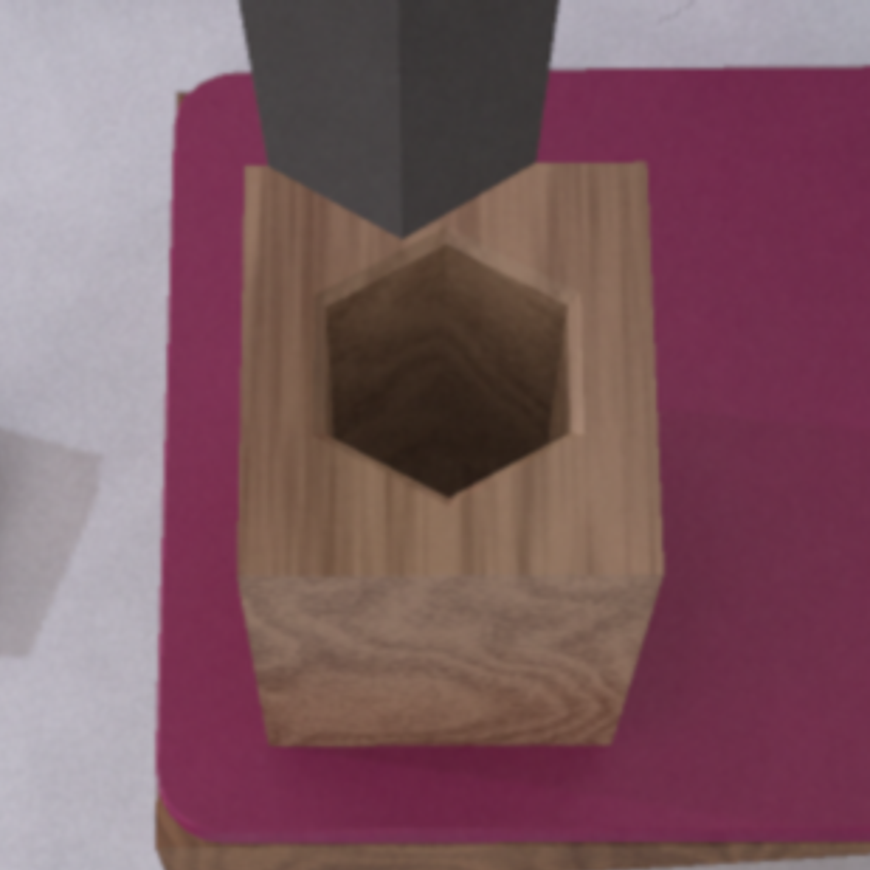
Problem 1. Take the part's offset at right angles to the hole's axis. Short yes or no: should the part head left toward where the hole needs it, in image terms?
No

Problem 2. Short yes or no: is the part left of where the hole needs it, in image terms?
Yes

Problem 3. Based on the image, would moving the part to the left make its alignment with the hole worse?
Yes

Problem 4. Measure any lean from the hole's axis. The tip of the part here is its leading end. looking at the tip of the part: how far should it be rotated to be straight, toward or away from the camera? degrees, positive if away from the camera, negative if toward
-11.7°

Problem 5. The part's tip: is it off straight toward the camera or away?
Away, by 11.7°.

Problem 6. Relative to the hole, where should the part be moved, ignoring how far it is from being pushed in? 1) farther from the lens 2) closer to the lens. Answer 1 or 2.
2
